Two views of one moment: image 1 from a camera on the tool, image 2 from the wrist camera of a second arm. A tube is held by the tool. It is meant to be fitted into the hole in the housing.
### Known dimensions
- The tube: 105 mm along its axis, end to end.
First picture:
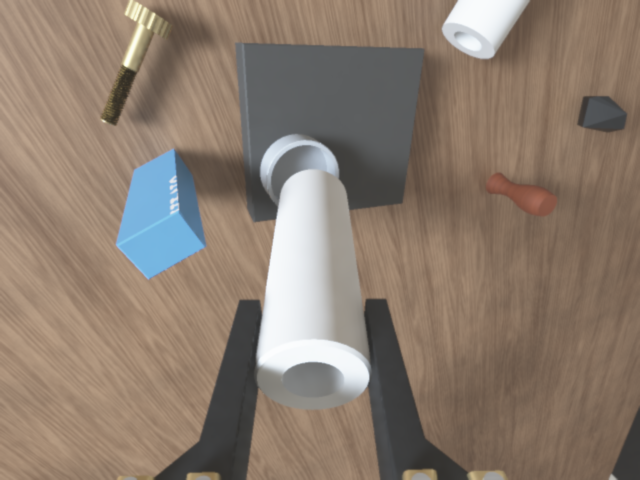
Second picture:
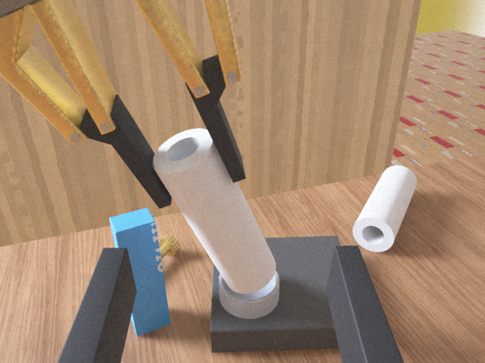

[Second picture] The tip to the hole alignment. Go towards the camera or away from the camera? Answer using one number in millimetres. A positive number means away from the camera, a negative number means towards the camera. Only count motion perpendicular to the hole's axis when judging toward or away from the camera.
6.9

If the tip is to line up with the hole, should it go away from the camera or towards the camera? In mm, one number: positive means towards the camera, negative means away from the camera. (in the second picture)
-6.9

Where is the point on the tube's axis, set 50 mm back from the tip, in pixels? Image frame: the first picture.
[313, 260]

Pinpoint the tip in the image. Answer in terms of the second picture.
[250, 270]

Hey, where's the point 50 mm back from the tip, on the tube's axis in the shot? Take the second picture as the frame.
[222, 220]

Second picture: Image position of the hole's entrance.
[249, 279]

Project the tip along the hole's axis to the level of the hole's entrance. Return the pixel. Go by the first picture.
[305, 190]

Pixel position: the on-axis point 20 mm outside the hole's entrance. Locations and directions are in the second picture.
[248, 256]

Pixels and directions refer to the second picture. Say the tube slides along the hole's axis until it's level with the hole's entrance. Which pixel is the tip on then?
[250, 286]

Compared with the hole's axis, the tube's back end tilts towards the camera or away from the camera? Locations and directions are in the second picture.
Towards

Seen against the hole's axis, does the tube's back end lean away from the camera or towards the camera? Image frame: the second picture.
Towards

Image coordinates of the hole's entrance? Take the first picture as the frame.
[304, 178]

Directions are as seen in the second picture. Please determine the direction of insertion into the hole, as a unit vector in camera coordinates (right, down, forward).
[0.02, 0.86, 0.51]

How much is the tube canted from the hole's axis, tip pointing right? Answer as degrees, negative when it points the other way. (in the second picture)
19

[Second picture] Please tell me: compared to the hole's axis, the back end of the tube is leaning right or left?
Left

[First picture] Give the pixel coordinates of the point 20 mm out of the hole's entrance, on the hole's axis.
[316, 191]

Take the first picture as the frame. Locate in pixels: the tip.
[313, 199]

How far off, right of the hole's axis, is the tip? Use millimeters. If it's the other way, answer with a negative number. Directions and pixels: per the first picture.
0.4
